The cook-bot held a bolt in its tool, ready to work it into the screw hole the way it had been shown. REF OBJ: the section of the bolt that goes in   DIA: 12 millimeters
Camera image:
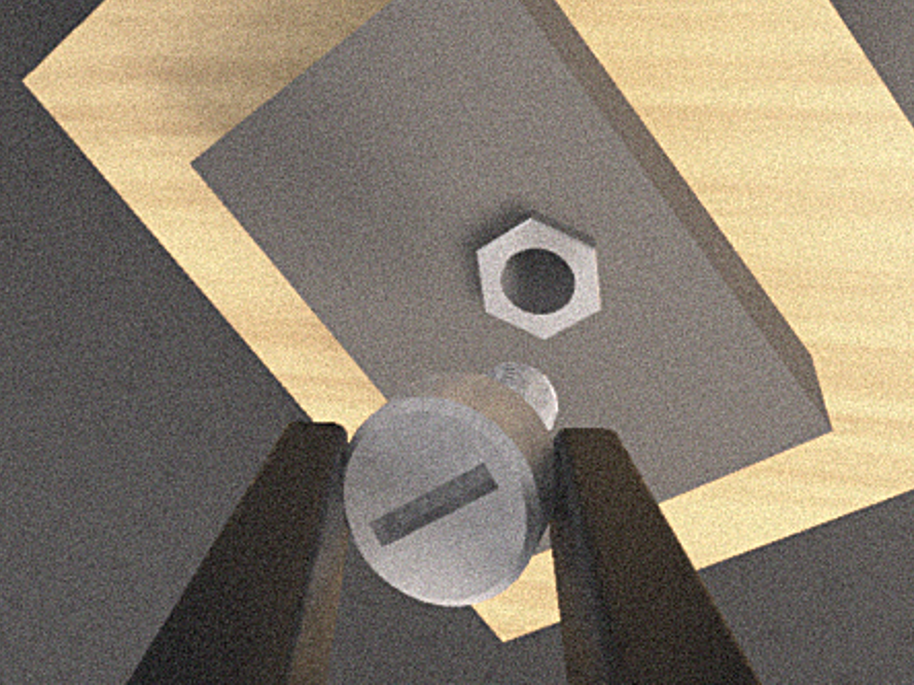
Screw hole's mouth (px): (537, 281)
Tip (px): (518, 400)
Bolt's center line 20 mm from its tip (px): (478, 448)
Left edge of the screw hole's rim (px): (501, 272)
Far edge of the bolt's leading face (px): (507, 436)
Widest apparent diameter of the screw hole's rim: 76 px
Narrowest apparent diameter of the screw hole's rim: 66 px
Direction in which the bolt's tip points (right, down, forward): [0.35, -0.08, 0.94]
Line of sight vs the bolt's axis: 22°
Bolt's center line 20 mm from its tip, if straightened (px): (495, 494)
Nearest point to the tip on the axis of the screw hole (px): (516, 362)
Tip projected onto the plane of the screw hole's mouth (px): (538, 315)
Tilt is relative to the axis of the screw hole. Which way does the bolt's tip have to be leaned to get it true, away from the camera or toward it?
Toward
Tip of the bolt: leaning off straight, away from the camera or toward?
Away
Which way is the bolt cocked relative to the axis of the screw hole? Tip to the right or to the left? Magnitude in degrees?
10° right
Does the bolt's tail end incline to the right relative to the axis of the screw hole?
No
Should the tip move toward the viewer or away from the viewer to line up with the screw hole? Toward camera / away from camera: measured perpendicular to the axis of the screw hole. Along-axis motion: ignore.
Toward
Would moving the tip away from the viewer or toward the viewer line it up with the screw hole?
Toward
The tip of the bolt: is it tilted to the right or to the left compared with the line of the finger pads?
Right
